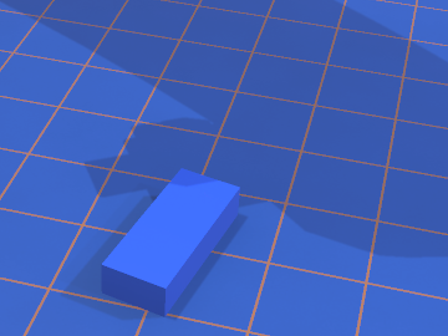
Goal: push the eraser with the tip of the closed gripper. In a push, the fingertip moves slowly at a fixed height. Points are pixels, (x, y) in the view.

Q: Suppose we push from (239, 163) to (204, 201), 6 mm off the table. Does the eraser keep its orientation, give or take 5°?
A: Yes.
